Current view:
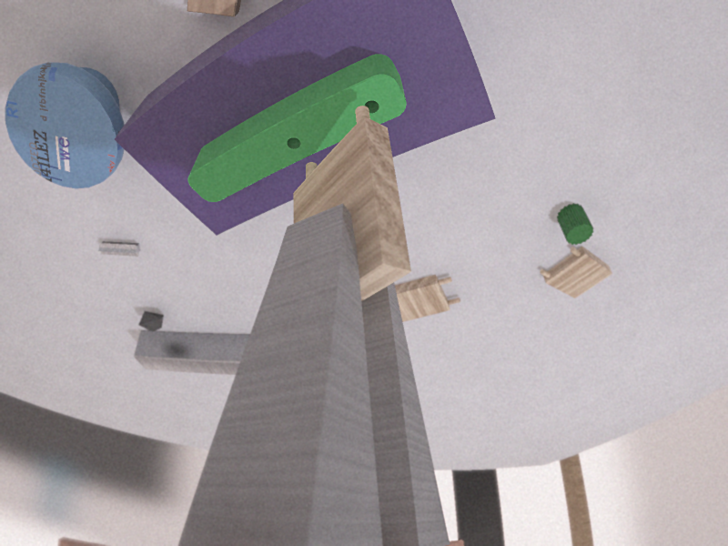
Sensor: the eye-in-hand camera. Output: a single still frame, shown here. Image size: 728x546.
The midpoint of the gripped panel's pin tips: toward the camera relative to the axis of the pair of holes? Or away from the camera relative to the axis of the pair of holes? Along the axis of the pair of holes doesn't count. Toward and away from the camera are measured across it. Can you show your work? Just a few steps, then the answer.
Tip at (334, 138), pair of holes at (331, 125)
Gap along the axis ≈ 5.1 mm
Pushed straight in, it lands at (335, 130)
Its miss has a component of 5.0 px away from the camera
Scale that way ≈ 2.49 px/mm
Offset = 5.0 / 2.49 = 2.0 mm
Answer: away

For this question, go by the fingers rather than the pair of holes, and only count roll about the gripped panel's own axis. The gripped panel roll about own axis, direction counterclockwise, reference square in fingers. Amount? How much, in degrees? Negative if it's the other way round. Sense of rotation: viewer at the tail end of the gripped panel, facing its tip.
27

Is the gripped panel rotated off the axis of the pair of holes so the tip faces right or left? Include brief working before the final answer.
Tip at (334, 138)
20 mm back along its center line: (337, 186)
If it were straight, that would be at (332, 176)
The difference has a component of 5.9 px right
At about 3.41 px/mm, that's 5.9 / 3.41 = 1.7 mm
Its tail end leans asin(1.7 / 20) = 5° that way, so its tip points left
Answer: left

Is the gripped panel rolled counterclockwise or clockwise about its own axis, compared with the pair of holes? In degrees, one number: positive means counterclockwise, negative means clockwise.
27

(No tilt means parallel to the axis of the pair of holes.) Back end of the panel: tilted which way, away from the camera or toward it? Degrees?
Away from the camera, 11°

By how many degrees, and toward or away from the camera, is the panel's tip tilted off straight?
11 degrees, toward the camera.
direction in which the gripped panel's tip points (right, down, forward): [-0.09, -0.89, 0.44]
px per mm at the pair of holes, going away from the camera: 2.5
